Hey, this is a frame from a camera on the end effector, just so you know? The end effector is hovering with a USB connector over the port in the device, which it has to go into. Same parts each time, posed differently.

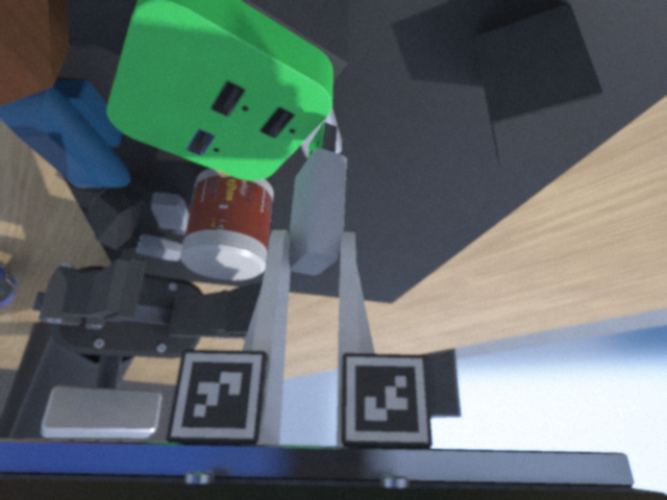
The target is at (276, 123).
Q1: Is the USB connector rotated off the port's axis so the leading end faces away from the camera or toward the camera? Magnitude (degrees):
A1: Toward, 2.2°

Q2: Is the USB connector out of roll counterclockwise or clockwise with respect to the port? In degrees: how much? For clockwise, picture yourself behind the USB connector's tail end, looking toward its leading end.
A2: Counterclockwise, 10.6°

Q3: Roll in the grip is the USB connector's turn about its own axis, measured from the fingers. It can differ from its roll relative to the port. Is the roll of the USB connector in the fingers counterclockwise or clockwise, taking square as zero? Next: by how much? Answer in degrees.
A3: Clockwise, 24.1°

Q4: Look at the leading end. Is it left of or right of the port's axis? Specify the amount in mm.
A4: Right, 14.1 mm
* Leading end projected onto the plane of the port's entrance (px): (322, 128)
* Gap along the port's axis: 2.8 mm

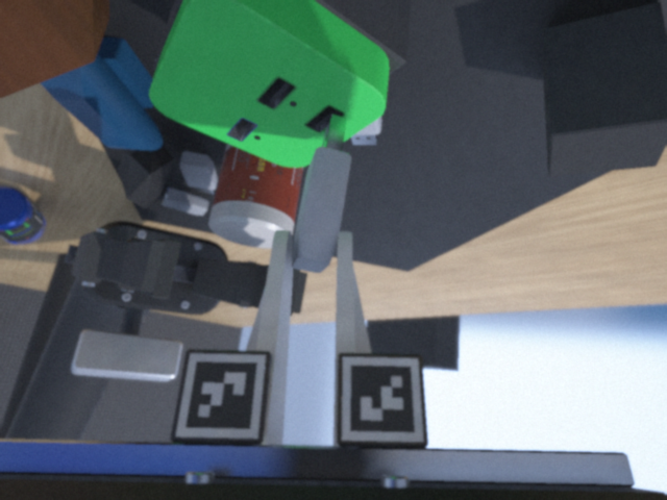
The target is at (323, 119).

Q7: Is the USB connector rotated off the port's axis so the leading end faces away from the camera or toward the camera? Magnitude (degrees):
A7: Toward, 2.9°

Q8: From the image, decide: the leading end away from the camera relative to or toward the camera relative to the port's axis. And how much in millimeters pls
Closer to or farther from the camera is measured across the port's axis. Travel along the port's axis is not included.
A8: Away, 1.8 mm

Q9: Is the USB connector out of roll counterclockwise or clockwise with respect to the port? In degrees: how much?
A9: Counterclockwise, 22.3°

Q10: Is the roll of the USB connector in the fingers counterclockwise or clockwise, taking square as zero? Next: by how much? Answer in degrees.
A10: Clockwise, 12.5°

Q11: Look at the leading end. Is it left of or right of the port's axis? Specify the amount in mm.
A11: Right, 3.5 mm
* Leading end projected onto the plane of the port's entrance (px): (335, 125)
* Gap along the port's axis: 0.5 mm

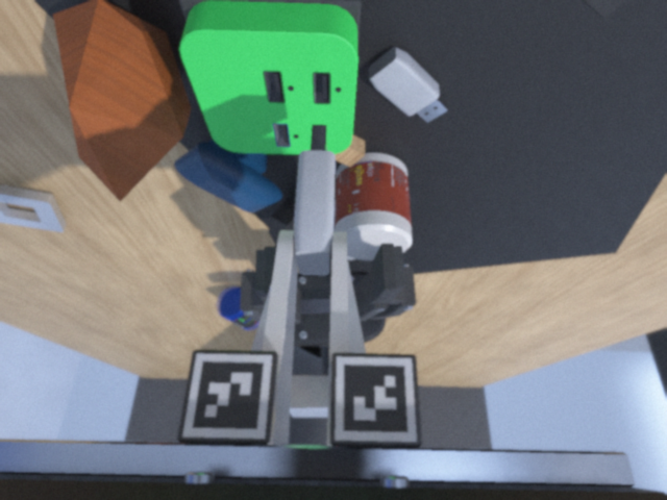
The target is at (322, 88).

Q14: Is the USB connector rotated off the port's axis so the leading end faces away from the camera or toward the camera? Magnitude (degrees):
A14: 0.0°

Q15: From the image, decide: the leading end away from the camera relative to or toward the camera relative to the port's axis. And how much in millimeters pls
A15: 0.0 mm

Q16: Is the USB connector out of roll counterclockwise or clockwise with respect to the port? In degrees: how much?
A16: 0.0°

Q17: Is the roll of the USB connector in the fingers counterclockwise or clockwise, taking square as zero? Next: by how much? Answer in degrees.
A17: 0.0°

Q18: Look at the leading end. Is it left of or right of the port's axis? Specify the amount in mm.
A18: 0.0 mm
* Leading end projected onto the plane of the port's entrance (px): (322, 88)
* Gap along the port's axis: 20.7 mm
